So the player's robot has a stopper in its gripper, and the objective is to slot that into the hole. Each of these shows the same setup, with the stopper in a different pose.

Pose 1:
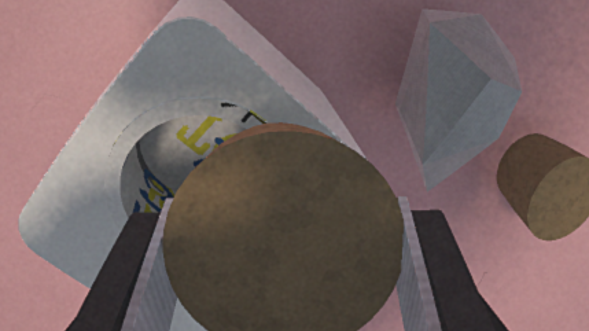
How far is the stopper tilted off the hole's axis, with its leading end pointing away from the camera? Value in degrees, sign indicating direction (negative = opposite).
13
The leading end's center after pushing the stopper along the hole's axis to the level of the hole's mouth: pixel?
[275, 186]

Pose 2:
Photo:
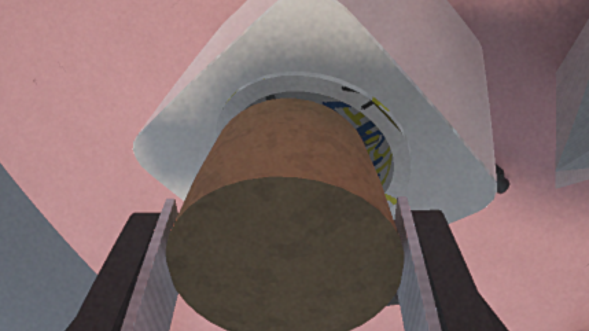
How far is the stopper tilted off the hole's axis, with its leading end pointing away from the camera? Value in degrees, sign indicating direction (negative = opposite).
14
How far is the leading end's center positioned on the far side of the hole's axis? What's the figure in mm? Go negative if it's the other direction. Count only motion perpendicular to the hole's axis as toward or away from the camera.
-0.6
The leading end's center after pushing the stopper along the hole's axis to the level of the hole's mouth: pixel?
[295, 153]

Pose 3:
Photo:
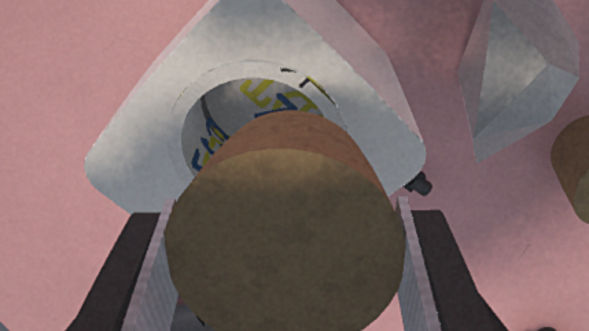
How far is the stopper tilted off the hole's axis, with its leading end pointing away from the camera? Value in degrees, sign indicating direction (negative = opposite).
11
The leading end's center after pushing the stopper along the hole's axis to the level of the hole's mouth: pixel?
[293, 149]
